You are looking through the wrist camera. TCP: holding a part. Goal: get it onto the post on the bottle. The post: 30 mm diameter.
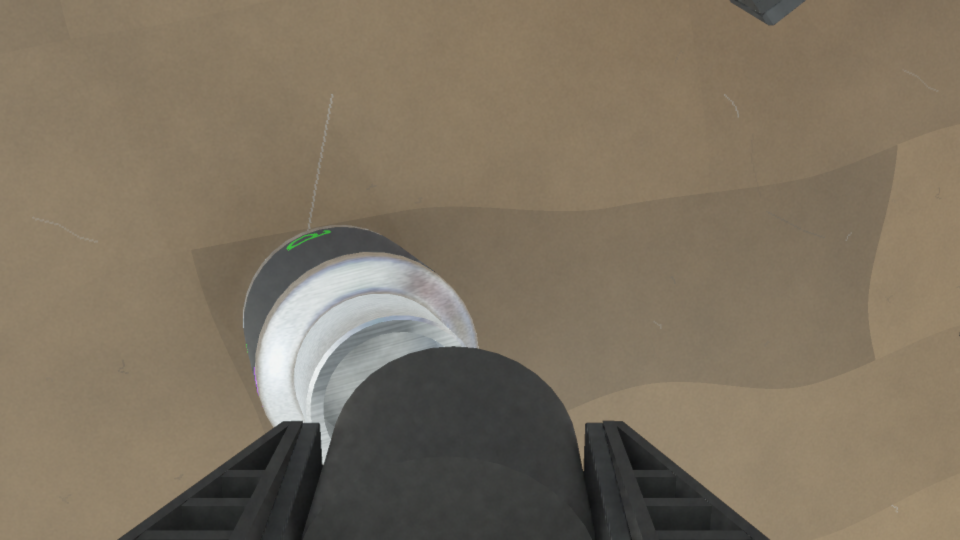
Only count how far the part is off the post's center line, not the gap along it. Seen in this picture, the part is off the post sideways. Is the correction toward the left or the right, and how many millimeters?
Toward the left, 2.3 mm

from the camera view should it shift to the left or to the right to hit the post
to the left

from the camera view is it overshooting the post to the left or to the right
to the right

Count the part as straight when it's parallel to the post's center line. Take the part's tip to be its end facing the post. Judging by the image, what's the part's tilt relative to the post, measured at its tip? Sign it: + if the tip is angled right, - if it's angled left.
16.8°

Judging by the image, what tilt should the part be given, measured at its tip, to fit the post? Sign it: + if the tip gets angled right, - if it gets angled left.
-16.8°

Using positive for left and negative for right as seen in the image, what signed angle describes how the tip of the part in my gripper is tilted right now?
-16.8°

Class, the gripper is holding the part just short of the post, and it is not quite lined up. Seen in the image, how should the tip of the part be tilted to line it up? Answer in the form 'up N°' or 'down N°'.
down 8.4°

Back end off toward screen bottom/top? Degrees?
Toward screen bottom, 8.4°
